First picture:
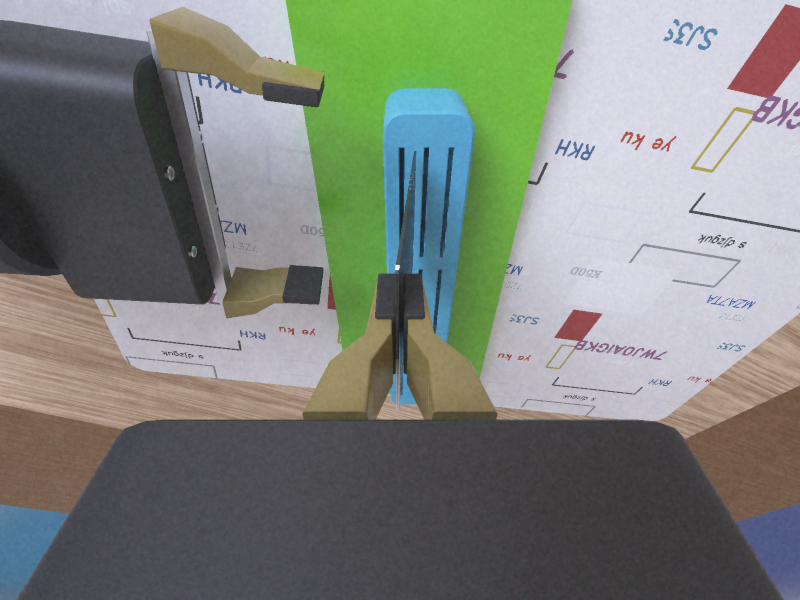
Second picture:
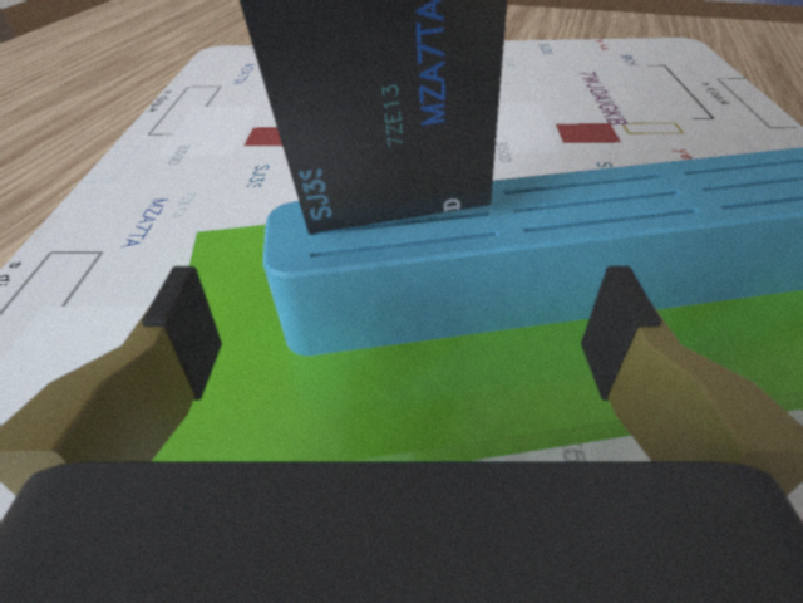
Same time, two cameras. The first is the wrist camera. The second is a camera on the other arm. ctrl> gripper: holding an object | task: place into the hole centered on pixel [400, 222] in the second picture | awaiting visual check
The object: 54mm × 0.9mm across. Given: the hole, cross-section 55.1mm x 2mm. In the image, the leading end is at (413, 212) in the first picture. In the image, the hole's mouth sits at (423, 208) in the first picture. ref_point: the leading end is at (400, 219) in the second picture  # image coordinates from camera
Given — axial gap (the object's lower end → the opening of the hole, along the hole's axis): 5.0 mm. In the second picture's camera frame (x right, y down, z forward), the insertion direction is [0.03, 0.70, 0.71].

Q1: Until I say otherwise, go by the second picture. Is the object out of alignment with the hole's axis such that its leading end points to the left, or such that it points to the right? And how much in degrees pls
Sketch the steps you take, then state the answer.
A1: Leading end at (400, 219)
50 mm back along its center line: (382, 40)
If it were straight, that would be at (393, 32)
The difference has a component of 11.7 px to the left
At about 4.6 px/mm, that's 11.7 / 4.6 = 2.5 mm
Its rear end leans asin(2.5 / 50) = 3° that way, so its leading end points to the right
Final answer: 3° right

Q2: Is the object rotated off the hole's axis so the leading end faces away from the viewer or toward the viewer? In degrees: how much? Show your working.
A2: If it were straight, the object would be seen about 54° from end-on
It's seen about 49° from end-on
Its rear end leans 54 - 49 = 5° toward the viewer, so its leading end points away from the viewer
Final answer: 5° away

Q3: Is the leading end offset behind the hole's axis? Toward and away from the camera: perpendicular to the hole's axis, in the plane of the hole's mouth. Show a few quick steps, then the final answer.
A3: The second picture: leading end at (400, 219), hole at (400, 222)
The first picture: leading end at (413, 212), hole at (423, 208)
Let g be the gap along the axis, d the offset away from the second picture's camera, and s the offset to the right in the second picture
s ≈ 0.0 mm
In the second picture it looks 1.1 mm out along the axis: 0.81 g + 0.59 d = 1.1
In the first picture it looks -4.8 mm across the axis (right is positive): 0.97 d - 0.26 s = -4.8
Solving: g = 5.0 mm, d = -4.9 mm
Final answer: No
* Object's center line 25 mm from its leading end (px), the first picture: (410, 240)
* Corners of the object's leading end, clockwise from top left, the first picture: (414, 154), (416, 154), (413, 260), (411, 260)
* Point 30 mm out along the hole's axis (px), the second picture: (397, 129)
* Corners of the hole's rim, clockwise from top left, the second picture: (311, 230), (485, 211), (487, 215), (311, 234)
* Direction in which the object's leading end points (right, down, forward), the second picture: [0.08, 0.64, 0.77]
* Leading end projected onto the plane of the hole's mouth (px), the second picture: (400, 232)
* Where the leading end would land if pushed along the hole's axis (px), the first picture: (413, 207)

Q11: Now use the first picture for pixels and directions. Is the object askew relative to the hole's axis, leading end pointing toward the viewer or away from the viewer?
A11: Away

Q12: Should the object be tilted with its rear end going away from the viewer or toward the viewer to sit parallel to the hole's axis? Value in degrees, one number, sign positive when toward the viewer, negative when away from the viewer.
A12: -4

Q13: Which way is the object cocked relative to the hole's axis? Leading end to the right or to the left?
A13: Right

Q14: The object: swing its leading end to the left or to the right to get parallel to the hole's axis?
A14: Left
